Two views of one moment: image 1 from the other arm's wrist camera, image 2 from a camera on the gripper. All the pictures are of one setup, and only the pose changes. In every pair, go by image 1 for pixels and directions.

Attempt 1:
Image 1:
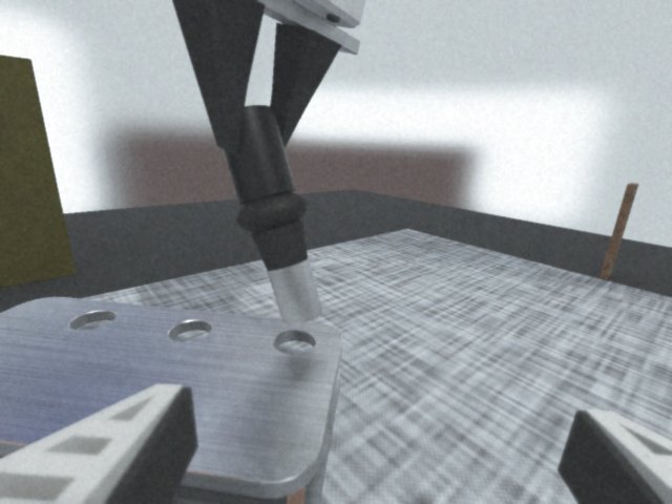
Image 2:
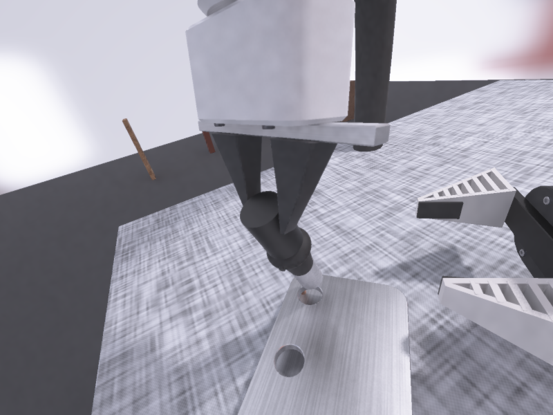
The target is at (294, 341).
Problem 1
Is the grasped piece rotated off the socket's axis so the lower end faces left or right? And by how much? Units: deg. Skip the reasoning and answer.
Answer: 16° right
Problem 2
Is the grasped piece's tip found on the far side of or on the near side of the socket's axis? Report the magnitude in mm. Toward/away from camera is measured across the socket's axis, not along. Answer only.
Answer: 2.3 mm to the near side
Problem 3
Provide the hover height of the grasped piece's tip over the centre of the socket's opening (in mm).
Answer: 13.3

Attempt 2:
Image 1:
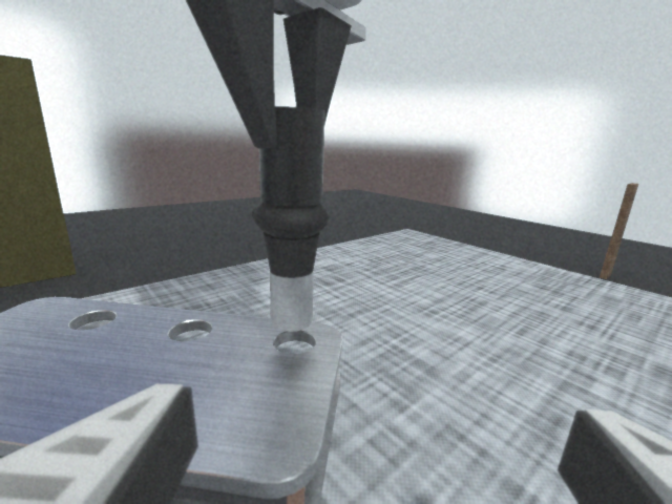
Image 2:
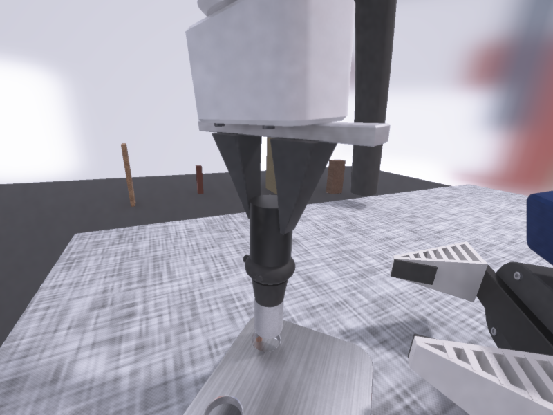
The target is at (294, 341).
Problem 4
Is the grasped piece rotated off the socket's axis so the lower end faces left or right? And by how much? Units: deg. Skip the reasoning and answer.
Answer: 0°
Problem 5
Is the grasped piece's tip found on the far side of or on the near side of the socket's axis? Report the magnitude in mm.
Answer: 1.4 mm to the near side
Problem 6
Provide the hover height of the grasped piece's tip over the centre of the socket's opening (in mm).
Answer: 10.7

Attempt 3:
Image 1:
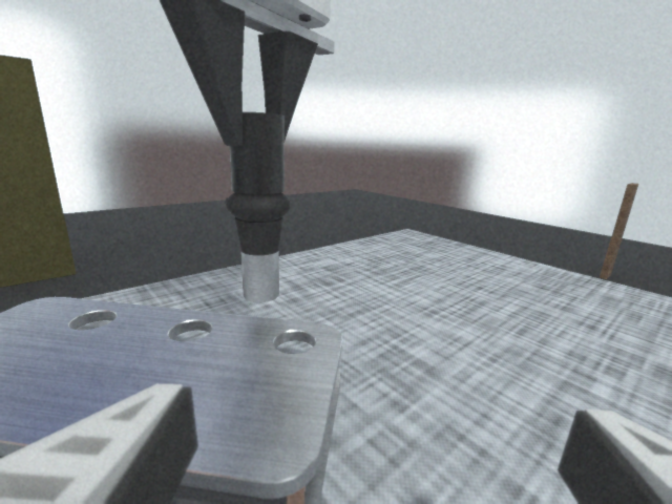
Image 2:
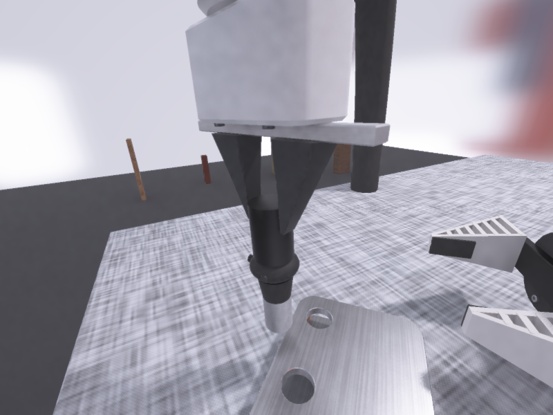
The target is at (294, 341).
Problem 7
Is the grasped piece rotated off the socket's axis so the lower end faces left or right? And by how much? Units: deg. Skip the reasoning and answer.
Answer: 0°
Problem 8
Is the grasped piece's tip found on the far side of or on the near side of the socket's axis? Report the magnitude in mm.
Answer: 26.6 mm to the far side
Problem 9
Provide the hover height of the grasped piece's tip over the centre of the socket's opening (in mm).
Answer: 10.1

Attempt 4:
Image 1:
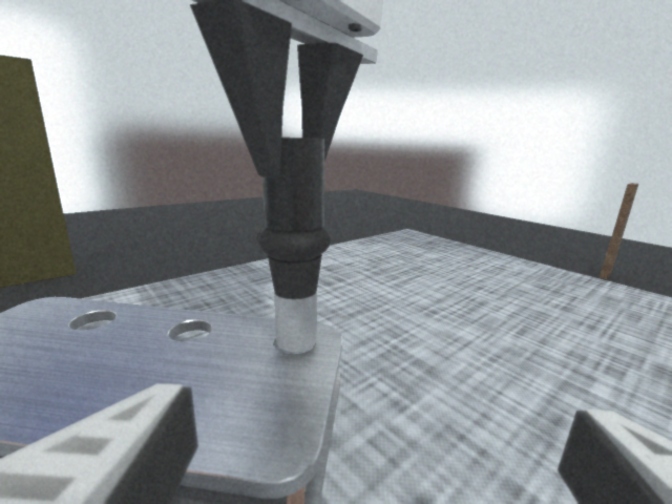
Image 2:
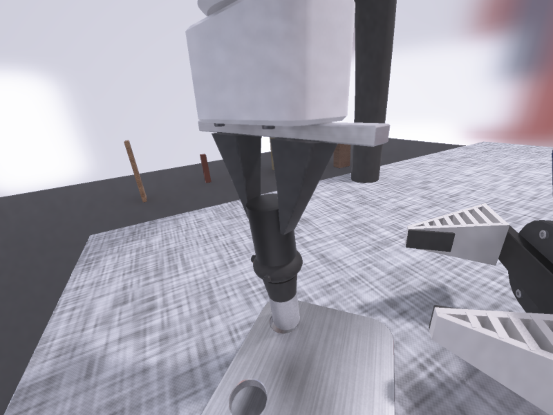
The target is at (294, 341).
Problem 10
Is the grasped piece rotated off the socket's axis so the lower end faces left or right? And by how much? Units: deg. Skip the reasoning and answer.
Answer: 1° right
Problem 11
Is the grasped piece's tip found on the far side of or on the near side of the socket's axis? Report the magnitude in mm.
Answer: 1.7 mm to the near side
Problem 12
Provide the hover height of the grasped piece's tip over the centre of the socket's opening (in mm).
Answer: 1.0
